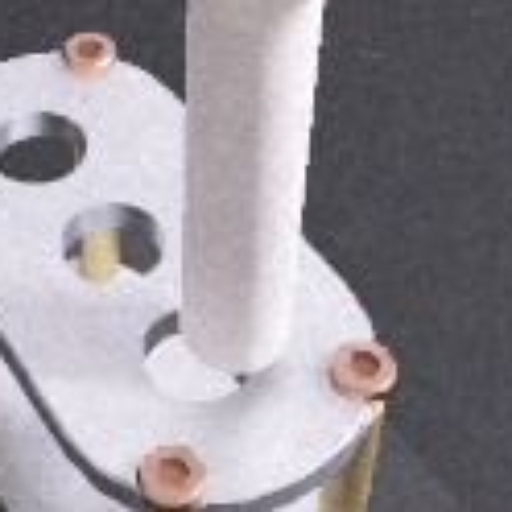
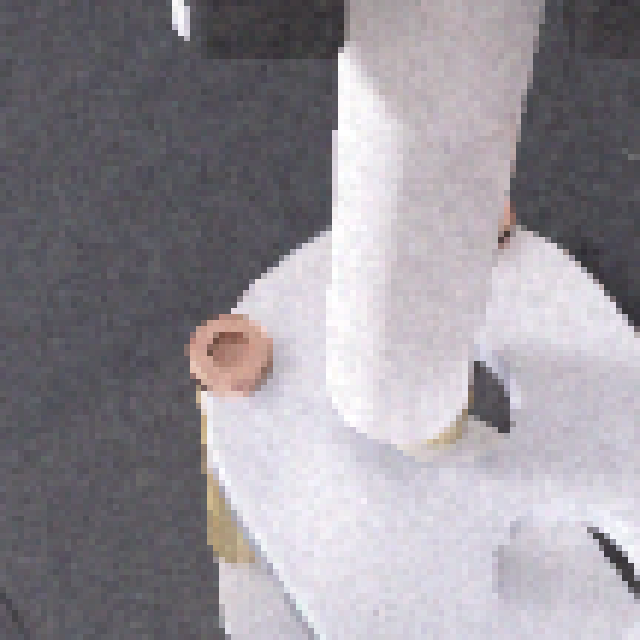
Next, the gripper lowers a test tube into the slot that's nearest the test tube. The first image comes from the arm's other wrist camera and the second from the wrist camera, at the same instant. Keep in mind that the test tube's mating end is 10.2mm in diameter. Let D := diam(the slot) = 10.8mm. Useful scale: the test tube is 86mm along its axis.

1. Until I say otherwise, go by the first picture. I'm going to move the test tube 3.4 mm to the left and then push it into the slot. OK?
Yes. It's already straight, so go ahead.
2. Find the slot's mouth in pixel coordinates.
(197, 352)
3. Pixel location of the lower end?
(234, 333)
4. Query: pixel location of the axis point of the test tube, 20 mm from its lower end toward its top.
(243, 190)
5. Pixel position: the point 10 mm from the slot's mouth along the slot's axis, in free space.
(199, 287)
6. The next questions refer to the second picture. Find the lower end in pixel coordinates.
(398, 381)
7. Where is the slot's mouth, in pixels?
(443, 394)
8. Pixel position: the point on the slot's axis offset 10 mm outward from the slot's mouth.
(453, 335)
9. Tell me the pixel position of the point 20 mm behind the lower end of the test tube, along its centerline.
(412, 253)
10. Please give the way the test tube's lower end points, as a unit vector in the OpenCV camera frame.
[0.00, 0.47, 0.88]
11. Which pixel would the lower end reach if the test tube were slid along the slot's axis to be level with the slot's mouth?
(396, 397)
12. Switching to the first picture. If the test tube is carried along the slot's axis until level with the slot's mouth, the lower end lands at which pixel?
(233, 350)
